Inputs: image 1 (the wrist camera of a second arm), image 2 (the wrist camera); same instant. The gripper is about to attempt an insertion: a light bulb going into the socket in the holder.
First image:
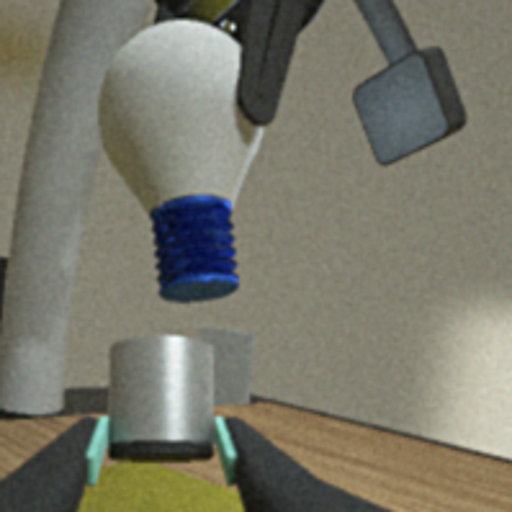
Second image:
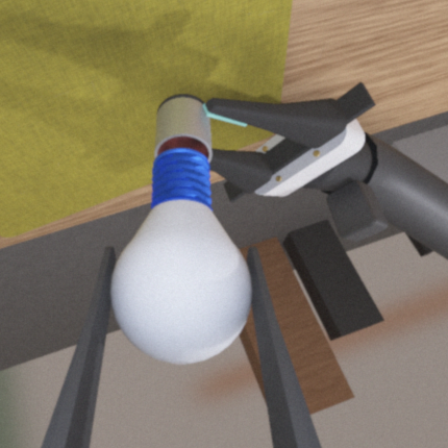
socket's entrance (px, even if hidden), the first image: [161, 350]
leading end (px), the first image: [199, 292]
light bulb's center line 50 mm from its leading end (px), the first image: [183, 139]
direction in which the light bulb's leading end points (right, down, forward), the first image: [0.10, 0.99, -0.12]
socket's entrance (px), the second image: [183, 155]
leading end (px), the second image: [181, 164]
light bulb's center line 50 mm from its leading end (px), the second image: [181, 270]
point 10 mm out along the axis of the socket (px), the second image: [183, 170]
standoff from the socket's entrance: 20.8 mm
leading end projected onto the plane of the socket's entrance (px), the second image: [181, 132]
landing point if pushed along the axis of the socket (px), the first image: [200, 358]
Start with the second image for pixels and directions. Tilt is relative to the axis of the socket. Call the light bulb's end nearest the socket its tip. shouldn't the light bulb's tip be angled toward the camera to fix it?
no
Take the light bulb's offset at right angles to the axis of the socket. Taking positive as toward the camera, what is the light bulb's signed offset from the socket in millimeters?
+15.7 mm
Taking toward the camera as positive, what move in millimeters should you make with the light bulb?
-15.7 mm
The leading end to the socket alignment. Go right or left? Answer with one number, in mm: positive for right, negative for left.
1.0
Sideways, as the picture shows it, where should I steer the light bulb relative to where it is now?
Further right
